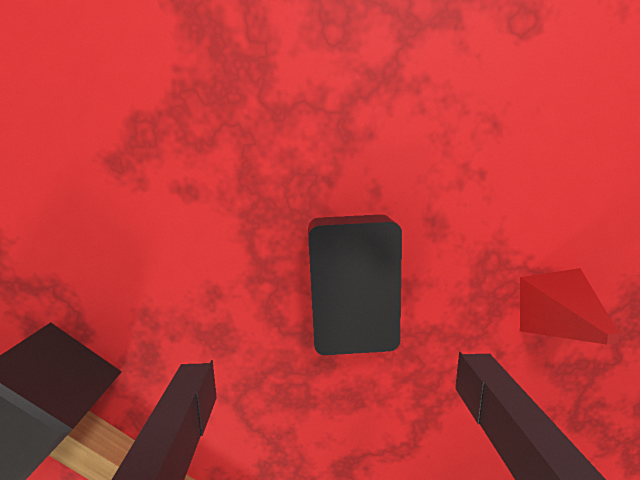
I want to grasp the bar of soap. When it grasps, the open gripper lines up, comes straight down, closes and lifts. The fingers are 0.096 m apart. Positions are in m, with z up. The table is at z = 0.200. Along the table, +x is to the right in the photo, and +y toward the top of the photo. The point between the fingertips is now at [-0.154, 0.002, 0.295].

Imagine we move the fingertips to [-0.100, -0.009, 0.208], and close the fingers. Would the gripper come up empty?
Yes.

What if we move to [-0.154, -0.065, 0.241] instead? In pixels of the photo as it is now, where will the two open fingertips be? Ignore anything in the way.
[247, 417] and [407, 411]
